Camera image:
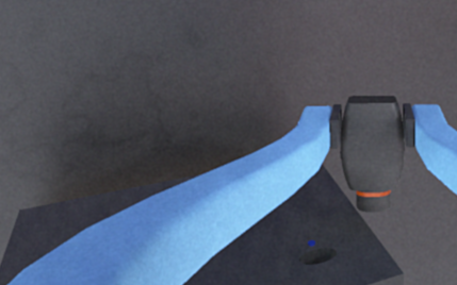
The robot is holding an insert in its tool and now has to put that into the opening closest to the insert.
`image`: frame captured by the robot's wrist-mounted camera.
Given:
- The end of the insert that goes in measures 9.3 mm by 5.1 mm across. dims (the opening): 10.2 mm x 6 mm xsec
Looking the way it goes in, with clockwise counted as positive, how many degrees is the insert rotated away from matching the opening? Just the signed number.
+25
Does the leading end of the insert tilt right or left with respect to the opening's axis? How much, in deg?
0 deg
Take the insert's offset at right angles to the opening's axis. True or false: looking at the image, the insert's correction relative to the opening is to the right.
False
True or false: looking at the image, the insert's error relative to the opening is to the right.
True
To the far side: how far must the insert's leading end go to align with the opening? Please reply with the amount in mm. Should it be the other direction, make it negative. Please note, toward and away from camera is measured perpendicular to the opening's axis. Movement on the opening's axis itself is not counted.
-7
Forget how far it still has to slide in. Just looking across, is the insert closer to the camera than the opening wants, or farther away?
farther away
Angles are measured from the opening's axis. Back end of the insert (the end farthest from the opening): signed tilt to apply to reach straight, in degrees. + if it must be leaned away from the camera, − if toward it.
-6°
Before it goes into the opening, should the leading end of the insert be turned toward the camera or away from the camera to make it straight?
away
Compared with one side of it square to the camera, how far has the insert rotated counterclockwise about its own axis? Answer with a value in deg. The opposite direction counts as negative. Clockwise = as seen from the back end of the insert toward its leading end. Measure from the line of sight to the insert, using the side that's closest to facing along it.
-1
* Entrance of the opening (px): [318, 256]
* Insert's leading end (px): [373, 208]
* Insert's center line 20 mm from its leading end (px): [372, 139]
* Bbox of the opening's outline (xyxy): [299, 248, 336, 264]
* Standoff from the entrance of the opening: 9 mm
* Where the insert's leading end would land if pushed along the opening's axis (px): [373, 237]
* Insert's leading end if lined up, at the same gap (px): [317, 225]
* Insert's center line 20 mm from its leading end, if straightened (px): [373, 142]
